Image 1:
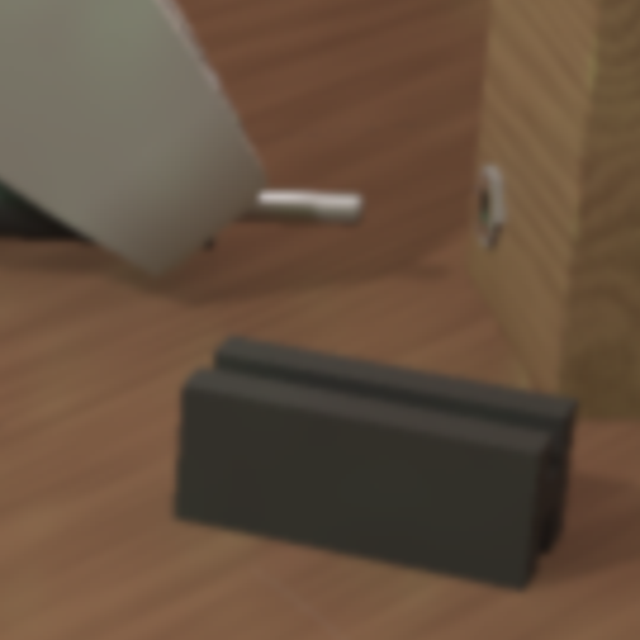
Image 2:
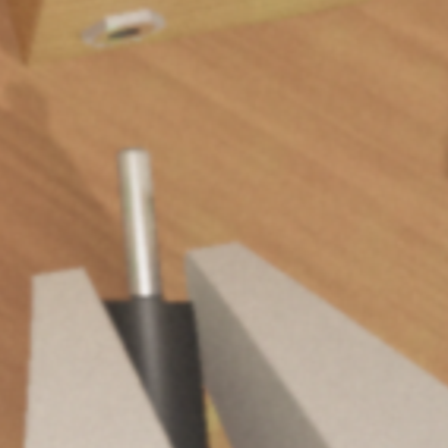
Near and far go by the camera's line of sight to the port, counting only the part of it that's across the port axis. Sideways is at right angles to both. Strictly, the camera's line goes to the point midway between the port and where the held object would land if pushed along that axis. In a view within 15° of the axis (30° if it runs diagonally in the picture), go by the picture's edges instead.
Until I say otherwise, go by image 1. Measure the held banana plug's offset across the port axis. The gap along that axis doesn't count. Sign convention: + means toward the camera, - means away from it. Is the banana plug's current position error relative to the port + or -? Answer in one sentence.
The error is -.
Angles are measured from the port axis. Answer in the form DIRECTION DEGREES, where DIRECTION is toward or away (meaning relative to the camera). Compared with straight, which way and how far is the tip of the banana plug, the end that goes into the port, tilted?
toward 10.0
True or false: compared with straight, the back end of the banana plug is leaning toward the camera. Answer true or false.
false
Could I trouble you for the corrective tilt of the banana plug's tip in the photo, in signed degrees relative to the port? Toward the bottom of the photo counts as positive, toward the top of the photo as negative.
-2.2°
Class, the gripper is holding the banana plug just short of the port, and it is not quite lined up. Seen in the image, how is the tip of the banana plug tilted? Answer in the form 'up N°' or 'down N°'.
down 2.2°
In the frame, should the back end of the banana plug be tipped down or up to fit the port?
down
